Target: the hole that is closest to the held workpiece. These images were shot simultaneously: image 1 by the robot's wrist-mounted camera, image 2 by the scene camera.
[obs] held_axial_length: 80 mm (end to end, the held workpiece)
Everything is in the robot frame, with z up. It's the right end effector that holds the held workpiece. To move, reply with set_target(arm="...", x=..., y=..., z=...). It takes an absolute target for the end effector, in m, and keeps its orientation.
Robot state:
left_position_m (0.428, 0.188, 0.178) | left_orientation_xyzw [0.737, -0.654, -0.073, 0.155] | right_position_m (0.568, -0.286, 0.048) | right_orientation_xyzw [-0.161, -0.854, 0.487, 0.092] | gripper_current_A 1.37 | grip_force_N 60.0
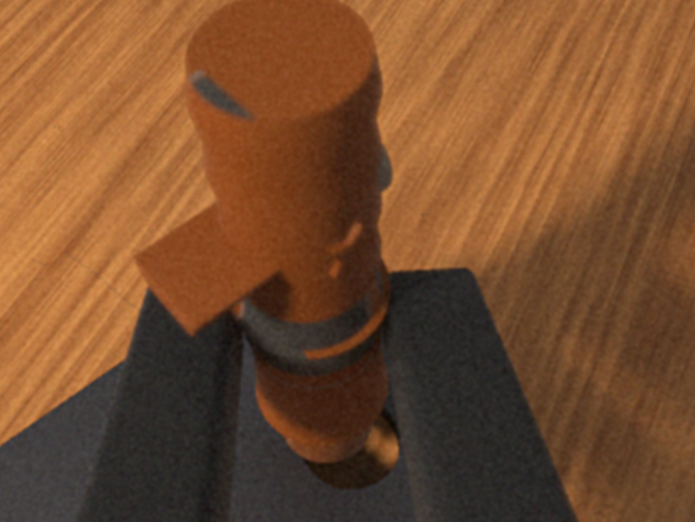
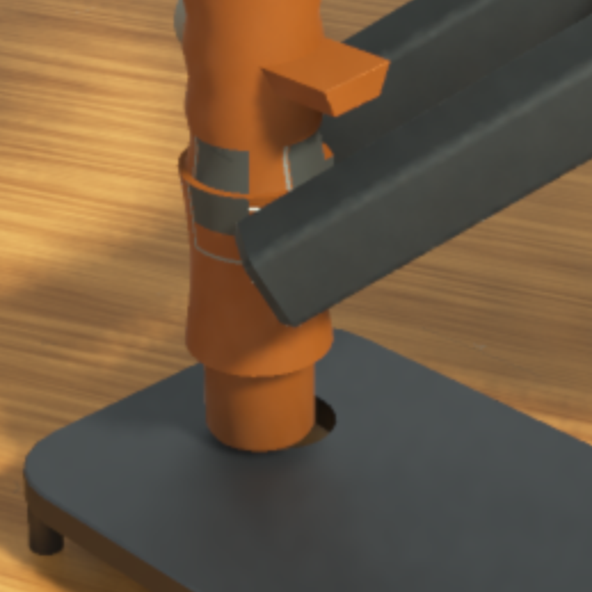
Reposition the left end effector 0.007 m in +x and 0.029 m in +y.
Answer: set_target(arm="left", x=0.435, y=0.217, z=0.178)

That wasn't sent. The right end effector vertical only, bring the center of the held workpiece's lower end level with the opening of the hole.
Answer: set_target(arm="right", x=0.568, y=-0.286, z=0.046)
